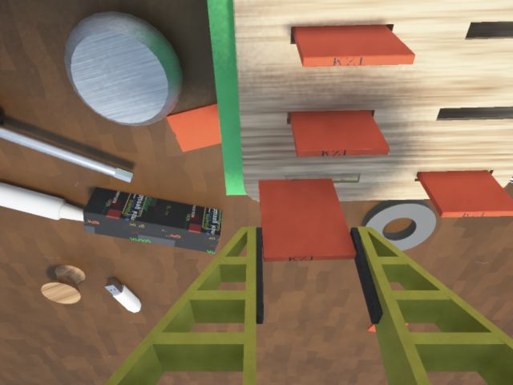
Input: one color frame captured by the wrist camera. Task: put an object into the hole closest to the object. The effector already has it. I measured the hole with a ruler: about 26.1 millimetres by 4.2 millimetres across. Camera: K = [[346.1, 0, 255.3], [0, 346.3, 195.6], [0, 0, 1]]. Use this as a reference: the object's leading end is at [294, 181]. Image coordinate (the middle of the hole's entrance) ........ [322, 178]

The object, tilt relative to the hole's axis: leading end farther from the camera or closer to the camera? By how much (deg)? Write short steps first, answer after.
If it were straight, the object would be seen about 39° from end-on
It's seen about 39° from end-on
Its back end leans 39 - 39 = 0°
Answer: 0 degrees

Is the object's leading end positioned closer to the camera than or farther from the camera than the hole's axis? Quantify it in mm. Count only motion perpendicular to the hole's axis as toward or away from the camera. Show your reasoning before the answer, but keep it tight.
Leading end at [294, 181], hole at [322, 178]
Gap along the axis ≈ 5.6 mm
Pushed straight in, it lands at [293, 171]
Its miss has a component of 13.3 px closer to the camera
Scale that way ≈ 2.28 px/mm
Offset = 13.3 / 2.28 = 5.8 mm
Answer: 5.8 mm closer
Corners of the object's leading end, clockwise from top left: [258, 179], [331, 177], [330, 182], [258, 184]
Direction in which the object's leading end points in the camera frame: [-0.04, -0.66, 0.75]
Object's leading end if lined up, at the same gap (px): [324, 188]
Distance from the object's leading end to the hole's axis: 10.8 mm
